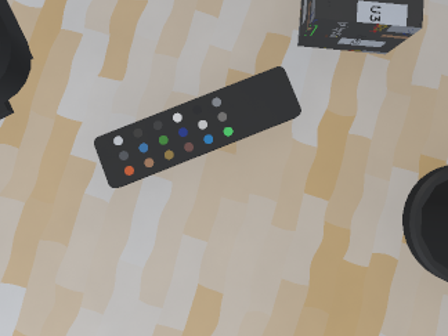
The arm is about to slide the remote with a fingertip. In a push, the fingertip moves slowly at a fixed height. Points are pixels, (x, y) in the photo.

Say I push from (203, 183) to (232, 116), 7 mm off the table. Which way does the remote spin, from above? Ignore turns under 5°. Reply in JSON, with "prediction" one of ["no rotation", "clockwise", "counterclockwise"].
{"prediction": "counterclockwise"}

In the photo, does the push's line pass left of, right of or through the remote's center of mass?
Right of it

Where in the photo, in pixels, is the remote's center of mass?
(198, 127)

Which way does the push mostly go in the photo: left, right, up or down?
up
